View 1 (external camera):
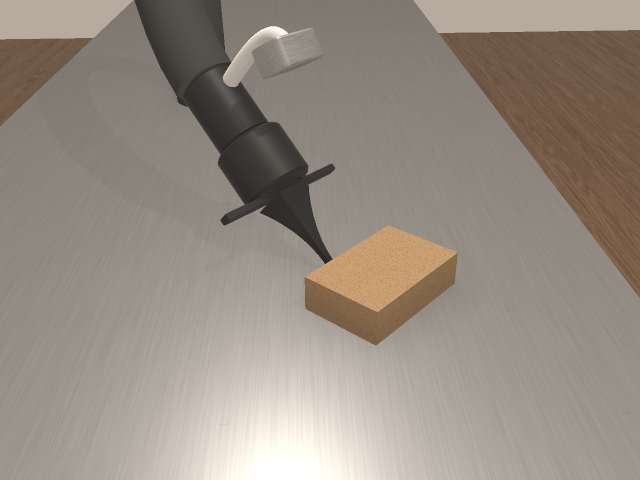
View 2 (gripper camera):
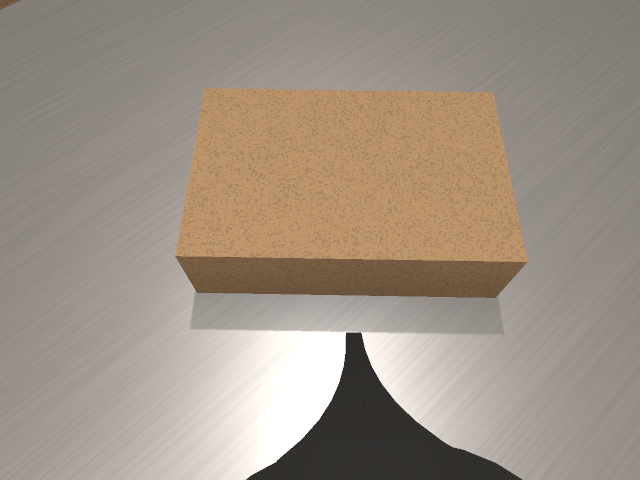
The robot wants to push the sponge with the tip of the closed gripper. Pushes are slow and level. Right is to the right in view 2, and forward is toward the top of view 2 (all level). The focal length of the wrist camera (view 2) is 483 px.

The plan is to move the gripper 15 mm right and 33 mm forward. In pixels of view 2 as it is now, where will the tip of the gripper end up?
[392, 245]

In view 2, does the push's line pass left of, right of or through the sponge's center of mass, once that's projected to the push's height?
Right of it

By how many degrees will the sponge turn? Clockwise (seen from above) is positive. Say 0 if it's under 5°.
-13

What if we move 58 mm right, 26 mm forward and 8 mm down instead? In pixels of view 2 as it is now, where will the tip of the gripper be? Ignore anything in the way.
[513, 274]
